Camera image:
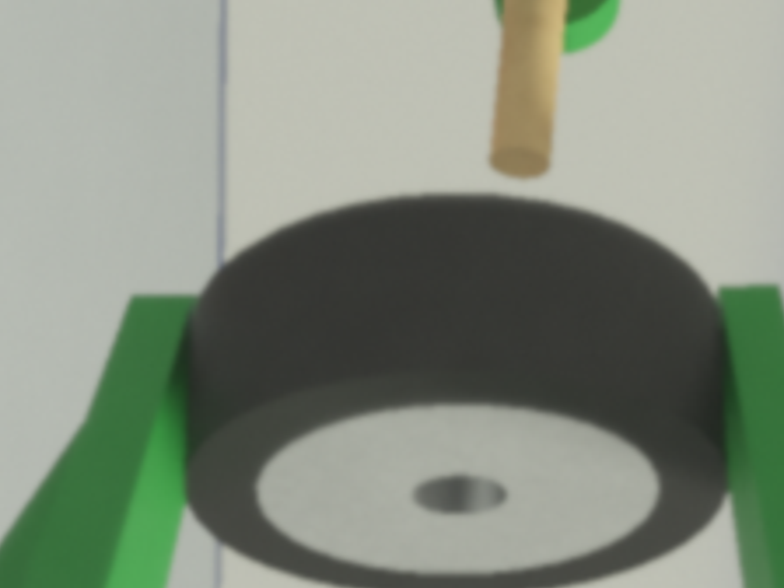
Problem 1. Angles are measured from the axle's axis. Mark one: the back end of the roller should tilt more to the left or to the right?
left

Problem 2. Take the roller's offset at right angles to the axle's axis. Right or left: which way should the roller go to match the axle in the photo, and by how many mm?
Right, 2.8 mm

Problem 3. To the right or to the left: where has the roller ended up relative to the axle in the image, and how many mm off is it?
To the left, 2.8 mm

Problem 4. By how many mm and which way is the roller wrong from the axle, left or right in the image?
2.8 mm left

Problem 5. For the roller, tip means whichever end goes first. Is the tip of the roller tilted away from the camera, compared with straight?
Yes

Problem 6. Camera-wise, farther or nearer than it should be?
Nearer

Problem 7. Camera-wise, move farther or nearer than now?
Farther

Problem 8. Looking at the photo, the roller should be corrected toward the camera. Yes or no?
No
